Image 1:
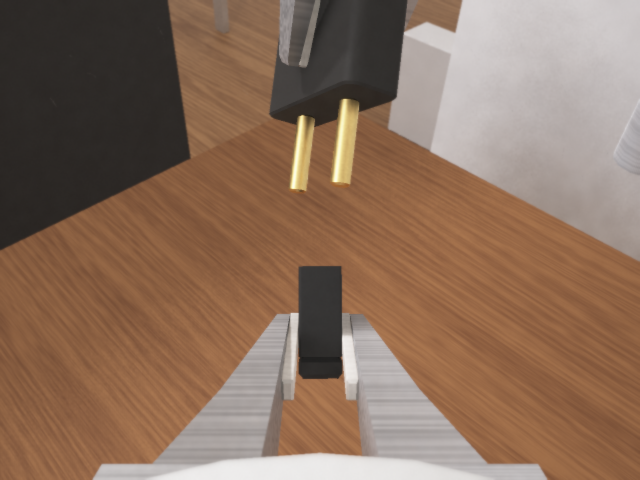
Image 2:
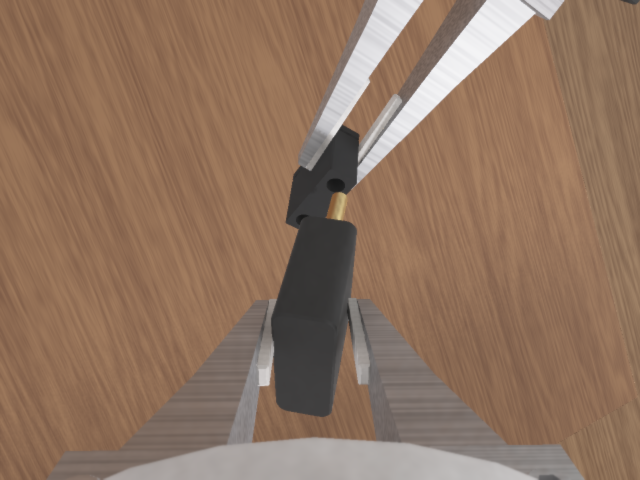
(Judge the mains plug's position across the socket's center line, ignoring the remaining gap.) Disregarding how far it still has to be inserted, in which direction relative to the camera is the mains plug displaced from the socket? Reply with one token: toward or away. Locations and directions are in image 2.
toward

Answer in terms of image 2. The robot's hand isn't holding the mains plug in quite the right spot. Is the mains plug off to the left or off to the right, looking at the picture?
It's off to the right.

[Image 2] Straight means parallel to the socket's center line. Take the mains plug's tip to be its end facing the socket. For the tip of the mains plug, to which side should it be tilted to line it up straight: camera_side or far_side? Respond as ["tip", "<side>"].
["tip", "camera_side"]

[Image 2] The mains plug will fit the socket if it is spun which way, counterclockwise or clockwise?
clockwise

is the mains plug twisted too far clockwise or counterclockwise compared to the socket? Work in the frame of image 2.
counterclockwise

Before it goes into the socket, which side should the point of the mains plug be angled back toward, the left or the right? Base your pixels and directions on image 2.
It should be angled back toward the left.

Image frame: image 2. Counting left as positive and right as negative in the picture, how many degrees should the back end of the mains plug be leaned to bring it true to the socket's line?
-6°

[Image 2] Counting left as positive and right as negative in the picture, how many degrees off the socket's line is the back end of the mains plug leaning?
6°
